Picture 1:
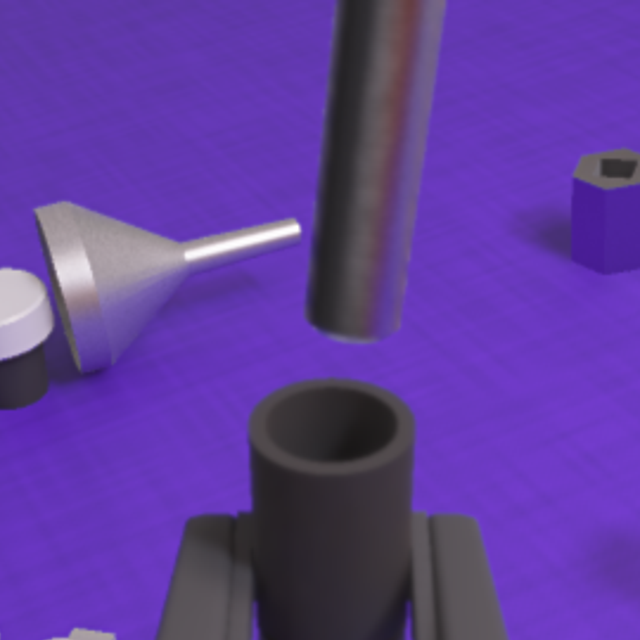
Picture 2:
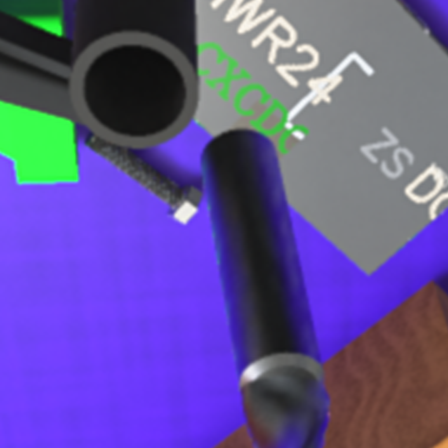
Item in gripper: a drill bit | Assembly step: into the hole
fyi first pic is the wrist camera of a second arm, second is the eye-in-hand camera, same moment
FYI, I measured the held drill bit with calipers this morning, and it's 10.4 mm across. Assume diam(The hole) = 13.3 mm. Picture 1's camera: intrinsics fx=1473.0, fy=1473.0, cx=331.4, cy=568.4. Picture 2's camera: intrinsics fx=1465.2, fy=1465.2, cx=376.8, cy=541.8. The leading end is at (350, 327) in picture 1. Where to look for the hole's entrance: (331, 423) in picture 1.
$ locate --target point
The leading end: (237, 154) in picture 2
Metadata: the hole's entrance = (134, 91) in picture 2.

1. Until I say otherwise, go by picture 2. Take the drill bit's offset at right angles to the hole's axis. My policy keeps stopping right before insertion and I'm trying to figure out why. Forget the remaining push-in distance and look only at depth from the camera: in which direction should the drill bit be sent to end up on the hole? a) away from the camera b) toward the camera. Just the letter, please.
b
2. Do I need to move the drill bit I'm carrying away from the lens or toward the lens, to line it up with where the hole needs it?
I need to move it toward the lens.
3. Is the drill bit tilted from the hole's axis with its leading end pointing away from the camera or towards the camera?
towards
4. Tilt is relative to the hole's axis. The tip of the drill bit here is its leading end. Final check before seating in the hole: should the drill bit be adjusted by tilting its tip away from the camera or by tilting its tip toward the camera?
It should be adjusted by tilting its tip 9° away from the camera.
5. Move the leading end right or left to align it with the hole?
left
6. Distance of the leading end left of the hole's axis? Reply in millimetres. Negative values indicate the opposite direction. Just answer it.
-13.3
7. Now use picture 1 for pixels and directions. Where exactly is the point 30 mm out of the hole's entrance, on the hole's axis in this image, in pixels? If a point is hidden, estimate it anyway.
(331, 136)
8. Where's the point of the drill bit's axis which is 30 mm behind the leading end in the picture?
(386, 36)
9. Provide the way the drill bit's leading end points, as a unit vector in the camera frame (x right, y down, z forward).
[-0.11, 0.85, 0.52]
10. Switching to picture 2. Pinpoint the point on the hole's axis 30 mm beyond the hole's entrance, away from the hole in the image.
(132, 225)
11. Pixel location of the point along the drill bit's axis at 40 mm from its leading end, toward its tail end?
(281, 379)
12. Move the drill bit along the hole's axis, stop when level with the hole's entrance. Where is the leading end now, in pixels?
(237, 147)
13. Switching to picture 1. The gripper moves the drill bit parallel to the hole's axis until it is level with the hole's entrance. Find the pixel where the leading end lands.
(350, 340)
